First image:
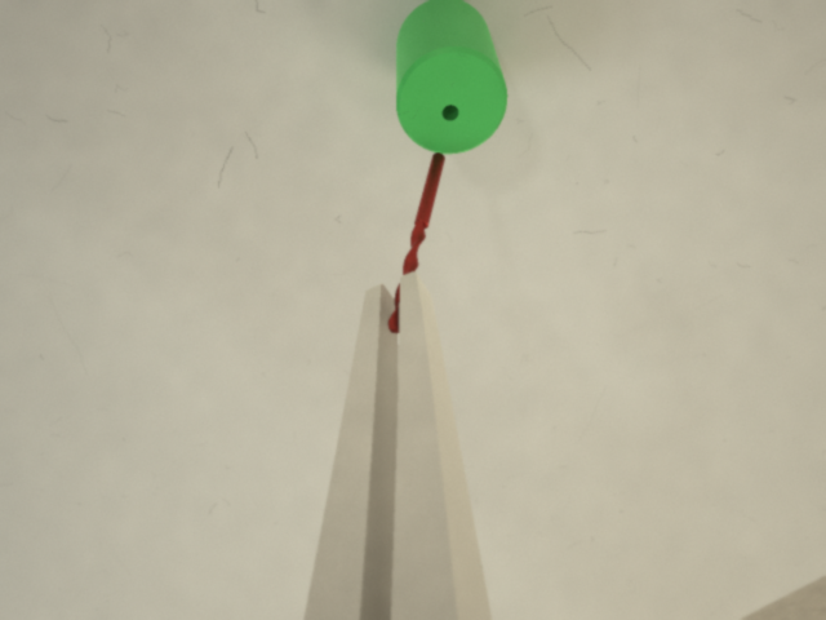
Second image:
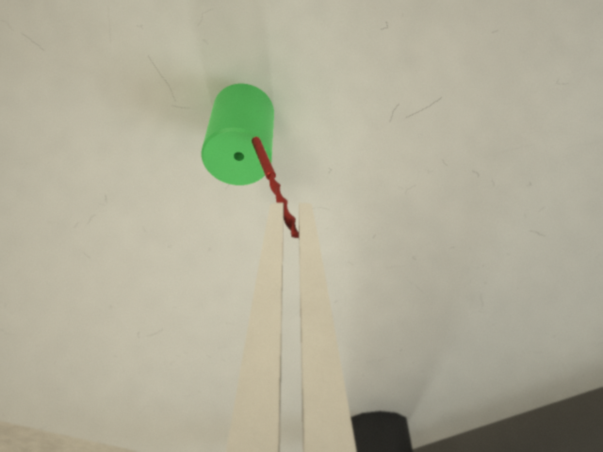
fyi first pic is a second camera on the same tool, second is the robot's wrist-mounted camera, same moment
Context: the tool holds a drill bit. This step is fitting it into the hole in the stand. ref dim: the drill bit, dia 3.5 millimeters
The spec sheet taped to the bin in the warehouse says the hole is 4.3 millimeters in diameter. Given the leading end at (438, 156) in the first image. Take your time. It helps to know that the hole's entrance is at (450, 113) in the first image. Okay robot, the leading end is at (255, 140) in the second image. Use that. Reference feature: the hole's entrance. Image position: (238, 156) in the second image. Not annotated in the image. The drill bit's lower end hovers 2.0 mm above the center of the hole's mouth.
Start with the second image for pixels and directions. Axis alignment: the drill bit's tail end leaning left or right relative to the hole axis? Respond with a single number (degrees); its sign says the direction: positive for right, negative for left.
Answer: 15
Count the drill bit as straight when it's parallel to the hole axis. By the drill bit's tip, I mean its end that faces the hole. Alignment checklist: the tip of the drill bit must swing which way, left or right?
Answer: right
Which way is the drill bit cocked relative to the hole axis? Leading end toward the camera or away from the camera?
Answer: away
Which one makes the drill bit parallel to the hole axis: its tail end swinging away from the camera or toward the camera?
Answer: away
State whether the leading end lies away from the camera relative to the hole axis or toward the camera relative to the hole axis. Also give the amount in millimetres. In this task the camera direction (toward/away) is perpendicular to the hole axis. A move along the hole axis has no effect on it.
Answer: 10 mm toward
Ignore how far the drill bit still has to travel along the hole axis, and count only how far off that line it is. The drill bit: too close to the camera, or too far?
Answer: Too close
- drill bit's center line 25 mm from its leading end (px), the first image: (421, 225)
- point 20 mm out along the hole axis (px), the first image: (456, 153)
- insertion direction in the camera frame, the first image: [-0.02, -0.70, 0.71]
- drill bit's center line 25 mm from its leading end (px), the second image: (271, 176)
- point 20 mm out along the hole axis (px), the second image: (234, 188)
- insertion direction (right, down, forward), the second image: [-0.02, -0.70, 0.71]
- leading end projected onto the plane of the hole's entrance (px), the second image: (256, 137)
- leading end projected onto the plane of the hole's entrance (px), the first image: (438, 153)
